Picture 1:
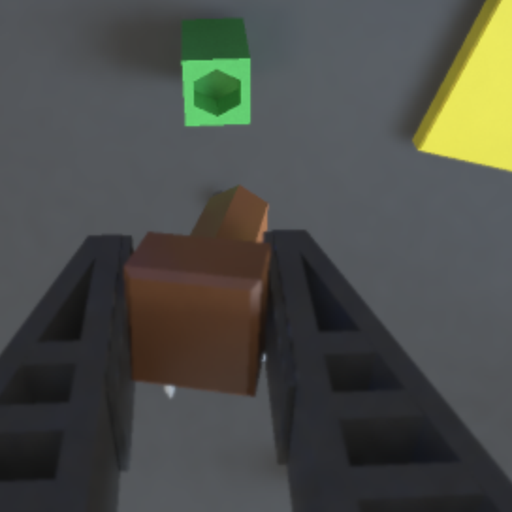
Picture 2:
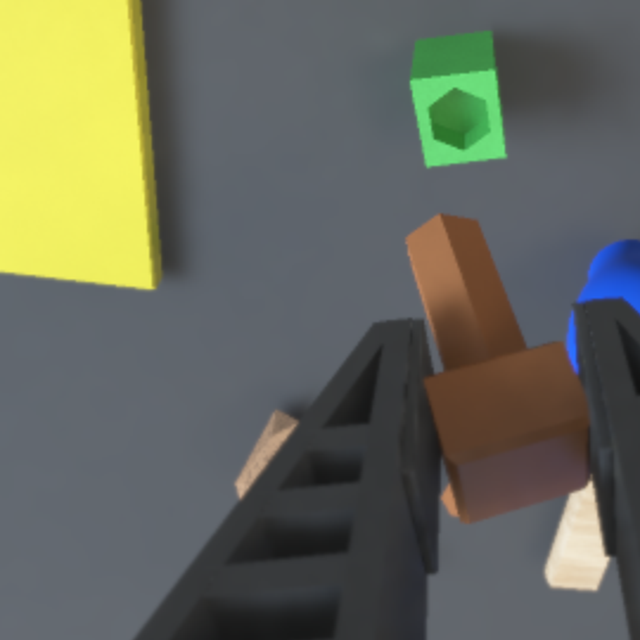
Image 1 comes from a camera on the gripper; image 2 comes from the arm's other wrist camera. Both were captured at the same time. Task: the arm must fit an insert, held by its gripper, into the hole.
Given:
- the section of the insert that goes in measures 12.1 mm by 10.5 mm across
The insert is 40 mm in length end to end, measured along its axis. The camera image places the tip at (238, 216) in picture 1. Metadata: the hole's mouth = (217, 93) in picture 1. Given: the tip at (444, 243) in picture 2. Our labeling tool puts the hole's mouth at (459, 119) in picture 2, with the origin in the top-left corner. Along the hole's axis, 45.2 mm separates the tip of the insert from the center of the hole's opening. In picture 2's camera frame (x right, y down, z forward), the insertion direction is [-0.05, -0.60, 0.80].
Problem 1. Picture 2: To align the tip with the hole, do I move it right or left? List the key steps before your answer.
Tip at (444, 243), hole at (459, 119)
Gap along the axis ≈ 45.2 mm
Pushed straight in, it lands at (448, 120)
Its miss has a component of 10.5 px left
Scale that way ≈ 5.36 px/mm
Offset = 10.5 / 5.36 = 2.0 mm
Answer: Right
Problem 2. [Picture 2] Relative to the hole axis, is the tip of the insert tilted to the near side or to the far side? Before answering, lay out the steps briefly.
Tip at (444, 243)
30 mm back along its center line: (502, 411)
If it were straight, that would be at (439, 375)
The difference has a component of 46.0 px to the far side
At about 6.36 px/mm, that's 46.0 / 6.36 = 7.2 mm
Its back end leans asin(7.2 / 30) = 14° that way, so its tip points to the near side
Answer: Near side
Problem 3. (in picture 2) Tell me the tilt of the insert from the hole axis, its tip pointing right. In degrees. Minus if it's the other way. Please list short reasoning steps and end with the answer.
Tip at (444, 243)
30 mm back along its center line: (502, 411)
If it were straight, that would be at (439, 375)
The difference has a component of 65.9 px right
At about 8.37 px/mm, that's 65.9 / 8.37 = 7.9 mm
Its back end leans asin(7.9 / 30) = 15° that way, so its tip points left
Answer: -15
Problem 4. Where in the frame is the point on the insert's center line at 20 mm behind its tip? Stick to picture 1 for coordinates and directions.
(217, 266)
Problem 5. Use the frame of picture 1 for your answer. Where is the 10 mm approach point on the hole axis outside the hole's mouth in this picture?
(218, 115)
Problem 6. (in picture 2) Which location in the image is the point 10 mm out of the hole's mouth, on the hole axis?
(459, 141)
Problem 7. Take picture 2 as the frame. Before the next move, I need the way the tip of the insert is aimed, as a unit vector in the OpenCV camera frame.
[-0.29, -0.76, 0.58]
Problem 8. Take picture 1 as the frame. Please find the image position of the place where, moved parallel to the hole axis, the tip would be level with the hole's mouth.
(225, 93)
